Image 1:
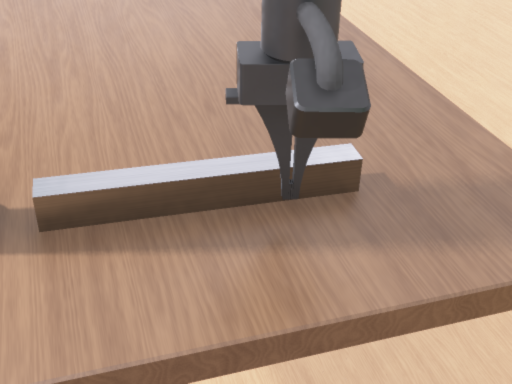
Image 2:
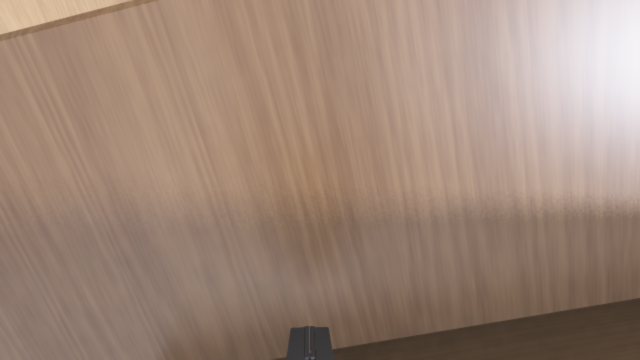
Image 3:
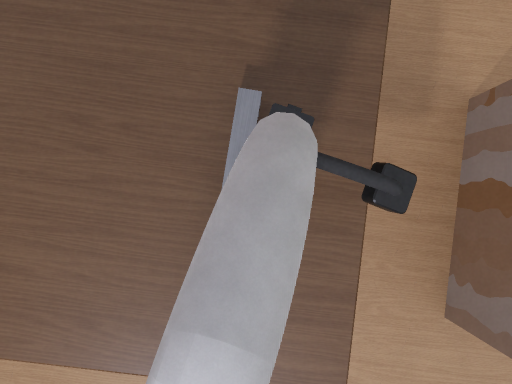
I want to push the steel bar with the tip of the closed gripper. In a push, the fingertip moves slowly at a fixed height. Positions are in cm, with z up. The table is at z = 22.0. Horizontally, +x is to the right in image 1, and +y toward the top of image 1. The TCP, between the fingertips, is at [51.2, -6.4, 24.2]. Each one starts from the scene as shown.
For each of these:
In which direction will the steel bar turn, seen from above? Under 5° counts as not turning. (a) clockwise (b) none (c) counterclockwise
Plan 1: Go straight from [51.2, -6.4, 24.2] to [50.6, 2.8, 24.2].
c
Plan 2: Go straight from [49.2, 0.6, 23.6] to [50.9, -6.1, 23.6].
a
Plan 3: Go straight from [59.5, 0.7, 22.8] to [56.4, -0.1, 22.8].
b
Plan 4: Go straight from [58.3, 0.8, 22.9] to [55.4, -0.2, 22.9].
b
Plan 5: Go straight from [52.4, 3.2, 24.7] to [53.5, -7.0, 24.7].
a
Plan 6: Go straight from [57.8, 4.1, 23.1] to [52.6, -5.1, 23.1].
a
